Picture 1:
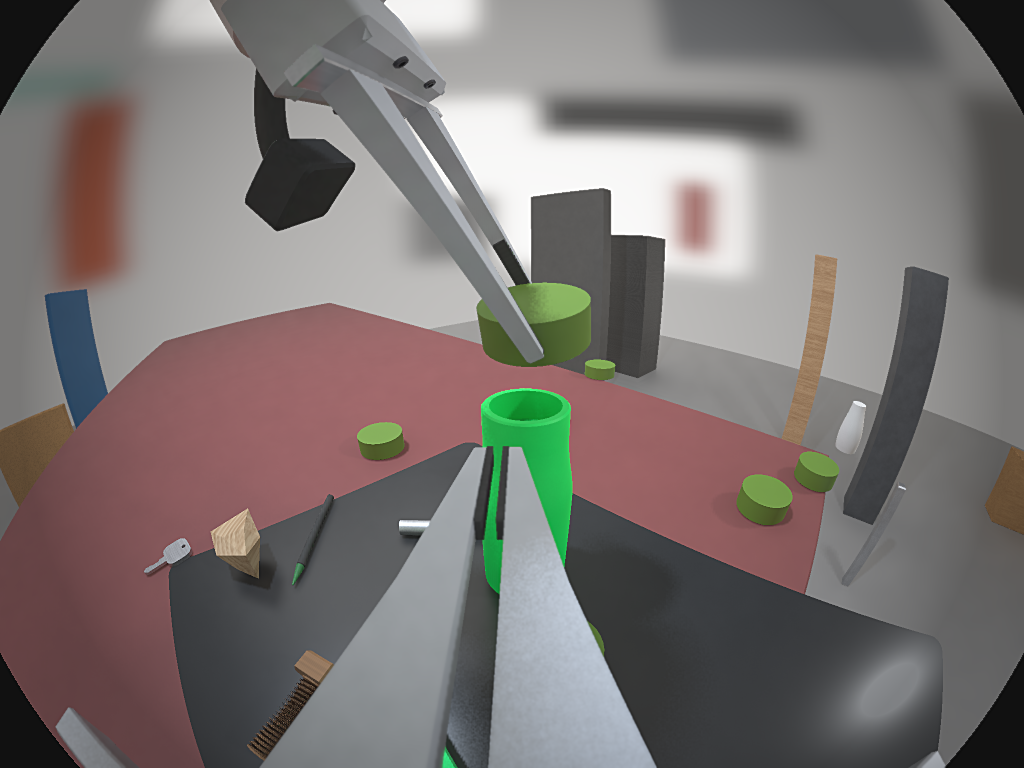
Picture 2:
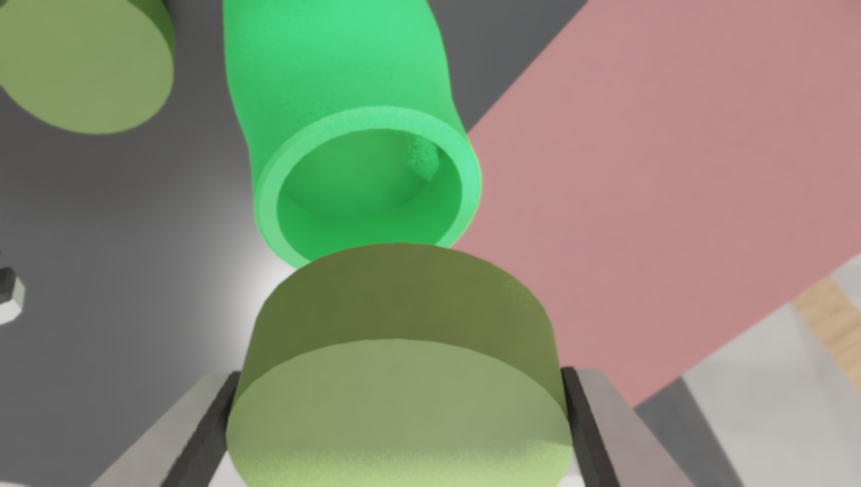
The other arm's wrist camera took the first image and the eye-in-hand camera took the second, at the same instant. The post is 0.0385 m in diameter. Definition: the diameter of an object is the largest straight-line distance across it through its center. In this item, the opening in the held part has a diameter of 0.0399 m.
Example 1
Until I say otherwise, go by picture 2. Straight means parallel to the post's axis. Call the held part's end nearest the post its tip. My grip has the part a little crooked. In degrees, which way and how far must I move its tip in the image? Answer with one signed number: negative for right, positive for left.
12°
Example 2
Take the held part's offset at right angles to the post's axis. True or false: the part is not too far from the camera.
False
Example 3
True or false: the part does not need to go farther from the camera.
True
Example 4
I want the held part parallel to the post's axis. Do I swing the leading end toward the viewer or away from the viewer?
Toward
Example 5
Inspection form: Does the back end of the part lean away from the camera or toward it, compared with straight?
The back end leans 6° toward the camera.
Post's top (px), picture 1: (525, 404)
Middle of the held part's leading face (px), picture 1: (536, 339)
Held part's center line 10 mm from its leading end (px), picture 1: (534, 316)
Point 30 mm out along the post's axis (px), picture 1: (525, 335)
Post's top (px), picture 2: (371, 206)
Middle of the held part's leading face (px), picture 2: (404, 356)
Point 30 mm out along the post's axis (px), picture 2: (406, 345)
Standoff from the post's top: 28.6 mm
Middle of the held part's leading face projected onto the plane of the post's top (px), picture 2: (372, 225)
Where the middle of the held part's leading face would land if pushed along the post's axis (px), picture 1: (536, 404)
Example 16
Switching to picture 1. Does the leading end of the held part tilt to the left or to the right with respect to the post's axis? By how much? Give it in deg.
5° right
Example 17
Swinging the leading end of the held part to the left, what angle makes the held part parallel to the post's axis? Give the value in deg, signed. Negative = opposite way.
5
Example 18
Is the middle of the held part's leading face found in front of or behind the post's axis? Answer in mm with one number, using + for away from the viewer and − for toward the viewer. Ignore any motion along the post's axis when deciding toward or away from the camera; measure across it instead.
-0.3
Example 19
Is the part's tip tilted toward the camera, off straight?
No.
